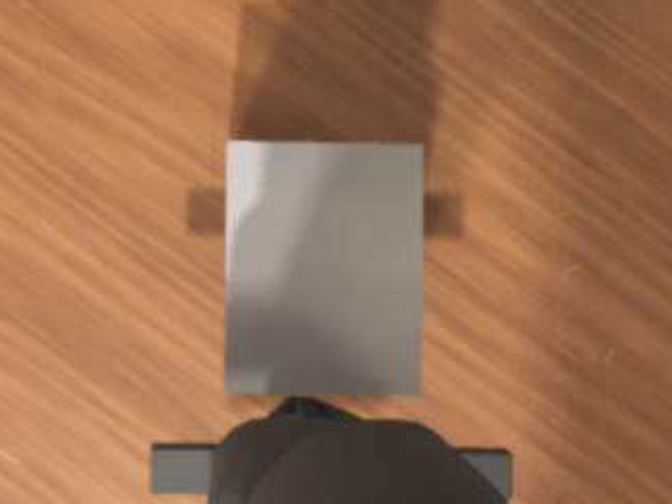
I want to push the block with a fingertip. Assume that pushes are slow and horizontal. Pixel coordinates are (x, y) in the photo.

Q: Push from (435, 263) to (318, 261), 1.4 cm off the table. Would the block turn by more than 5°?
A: No.

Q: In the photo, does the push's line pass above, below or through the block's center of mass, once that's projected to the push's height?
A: Through it

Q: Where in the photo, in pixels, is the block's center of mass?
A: (311, 263)

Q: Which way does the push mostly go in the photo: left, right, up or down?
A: left
